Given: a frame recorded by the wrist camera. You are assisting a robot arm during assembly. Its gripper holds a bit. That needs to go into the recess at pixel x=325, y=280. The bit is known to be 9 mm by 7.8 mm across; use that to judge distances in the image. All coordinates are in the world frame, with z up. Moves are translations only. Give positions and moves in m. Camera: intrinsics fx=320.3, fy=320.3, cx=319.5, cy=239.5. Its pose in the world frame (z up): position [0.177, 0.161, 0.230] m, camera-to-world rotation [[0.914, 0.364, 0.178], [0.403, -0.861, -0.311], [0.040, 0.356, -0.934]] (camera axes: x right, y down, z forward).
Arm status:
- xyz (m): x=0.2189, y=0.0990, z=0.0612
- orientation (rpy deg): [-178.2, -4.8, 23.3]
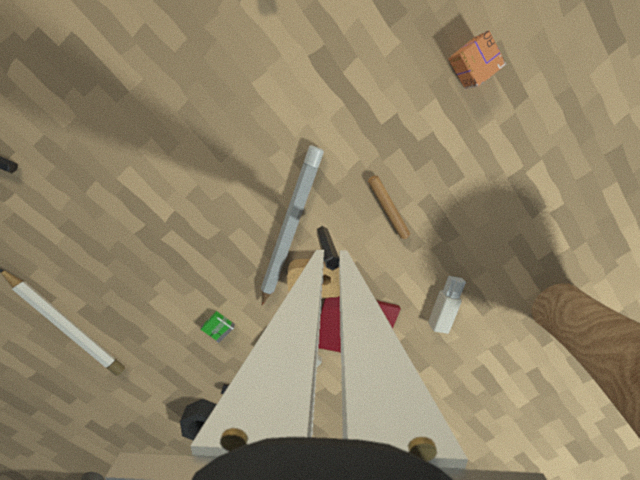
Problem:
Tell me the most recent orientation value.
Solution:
[-178.2, -4.8, 23.3]
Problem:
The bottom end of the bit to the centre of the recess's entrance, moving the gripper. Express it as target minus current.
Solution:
x=0.0183, y=-0.0352, z=-0.0022
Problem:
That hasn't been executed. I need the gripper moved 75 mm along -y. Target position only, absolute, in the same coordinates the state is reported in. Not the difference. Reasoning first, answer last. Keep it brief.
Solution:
Now at x=0.2189, y=0.0990, z=0.0612
Move by x=0.0000, y=-0.0750, z=0.0000
x: 0.2189 + 0.0000 = 0.2189
y: 0.0990 - 0.0750 = 0.0240
z: 0.0612 + 0.0000 = 0.0612
Answer: x=0.2189, y=0.0240, z=0.0612
